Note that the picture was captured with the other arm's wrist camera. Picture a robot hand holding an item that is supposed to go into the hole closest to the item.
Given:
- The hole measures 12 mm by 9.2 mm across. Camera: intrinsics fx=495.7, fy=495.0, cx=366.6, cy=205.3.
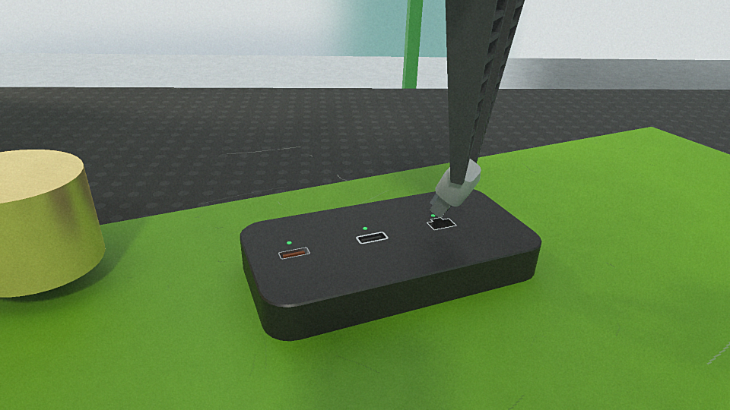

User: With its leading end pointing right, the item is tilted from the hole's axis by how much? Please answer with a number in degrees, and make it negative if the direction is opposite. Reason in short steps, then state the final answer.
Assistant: Leading end at [441, 207]
30 mm back along its center line: [465, 172]
If it were straight, that would be at [448, 148]
The difference has a component of 19.4 px right
At about 2.33 px/mm, that's 19.4 / 2.33 = 8.3 mm
Its rear end leans asin(8.3 / 30) = 16° that way, so its leading end points left
So: -16

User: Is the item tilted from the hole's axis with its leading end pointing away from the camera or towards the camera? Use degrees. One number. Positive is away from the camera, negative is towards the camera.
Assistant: 29

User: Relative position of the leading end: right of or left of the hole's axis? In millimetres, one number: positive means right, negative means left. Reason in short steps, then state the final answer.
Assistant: Leading end at [441, 207], hole at [441, 224]
Gap along the axis ≈ 10.9 mm
Pushed straight in, it lands at [439, 226]
Its miss has a component of 2.2 px left
Scale that way ≈ 2.07 px/mm
Offset = 2.2 / 2.07 = 1.1 mm
So: -1.1

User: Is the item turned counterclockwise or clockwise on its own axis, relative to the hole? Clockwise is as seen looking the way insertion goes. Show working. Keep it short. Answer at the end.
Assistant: Across its leading end, its midline runs from [434, 201] to [448, 212]
Matched to the hole, that would run from [437, 199] to [444, 215]
So it's rolled about 33° counterclockwise
So: Counterclockwise

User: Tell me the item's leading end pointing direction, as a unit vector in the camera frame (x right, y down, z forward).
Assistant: [-0.21, 0.50, 0.84]
